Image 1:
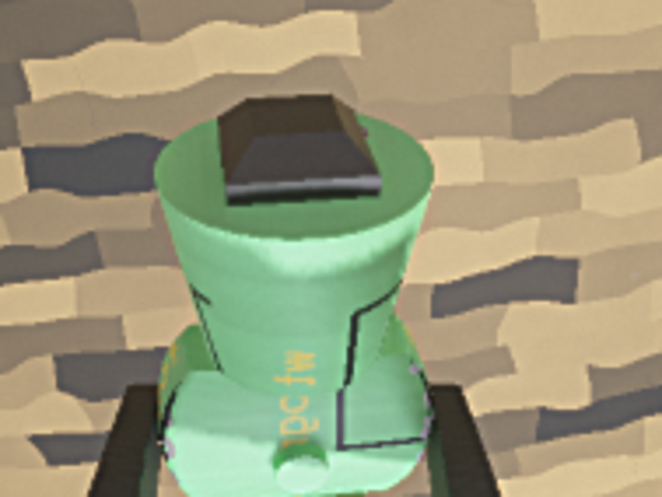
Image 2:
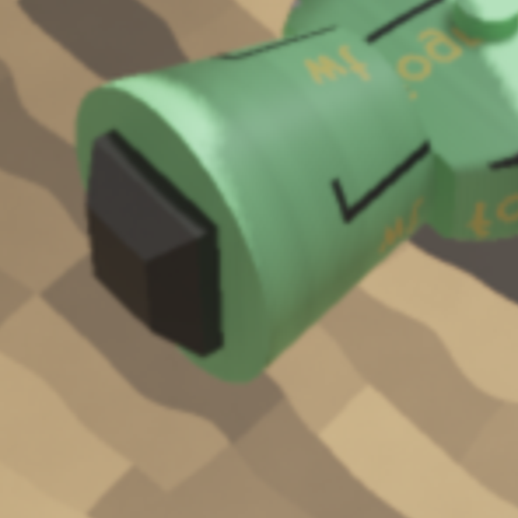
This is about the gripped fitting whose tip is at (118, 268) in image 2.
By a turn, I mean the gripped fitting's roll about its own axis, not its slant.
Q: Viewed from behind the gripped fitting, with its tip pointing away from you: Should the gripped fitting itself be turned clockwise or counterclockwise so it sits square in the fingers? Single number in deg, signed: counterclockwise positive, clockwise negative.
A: 7
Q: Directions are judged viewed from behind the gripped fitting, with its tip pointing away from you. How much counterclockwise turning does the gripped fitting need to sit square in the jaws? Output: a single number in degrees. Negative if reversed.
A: 7
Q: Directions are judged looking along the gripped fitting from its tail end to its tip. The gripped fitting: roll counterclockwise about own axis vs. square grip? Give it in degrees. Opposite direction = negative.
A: -7
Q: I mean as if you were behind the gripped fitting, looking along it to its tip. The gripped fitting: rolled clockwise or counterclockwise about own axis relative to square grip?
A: Clockwise
